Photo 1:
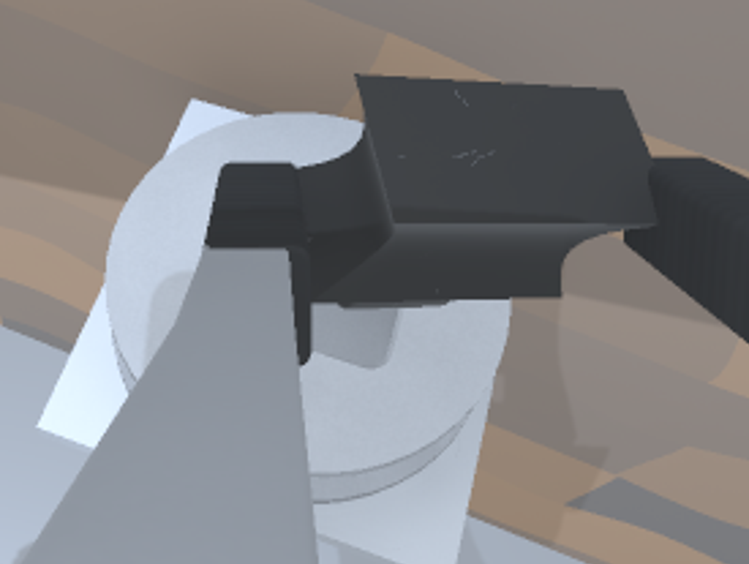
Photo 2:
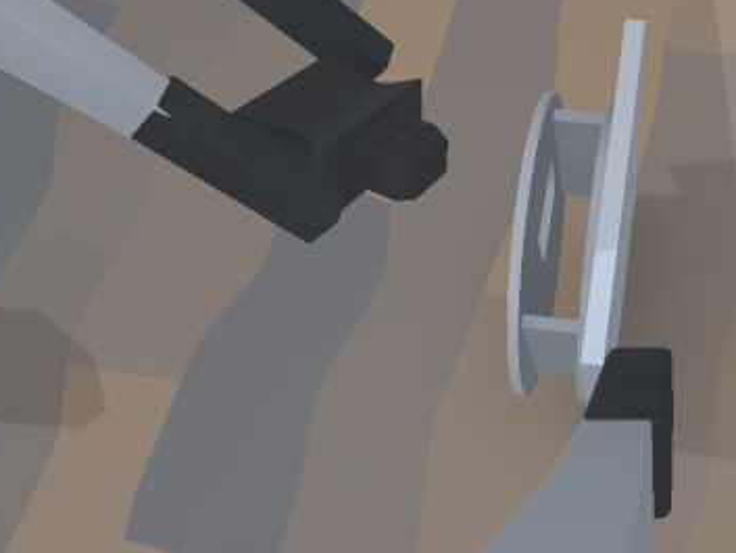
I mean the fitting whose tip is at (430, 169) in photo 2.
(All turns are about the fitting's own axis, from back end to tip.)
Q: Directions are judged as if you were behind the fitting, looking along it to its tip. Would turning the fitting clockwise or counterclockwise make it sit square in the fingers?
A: clockwise
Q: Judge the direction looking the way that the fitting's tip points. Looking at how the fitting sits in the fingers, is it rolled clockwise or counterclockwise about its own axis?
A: counterclockwise
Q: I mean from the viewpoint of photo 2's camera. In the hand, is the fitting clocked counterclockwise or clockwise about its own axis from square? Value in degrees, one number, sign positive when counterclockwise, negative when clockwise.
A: -10
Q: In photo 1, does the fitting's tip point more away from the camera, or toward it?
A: away
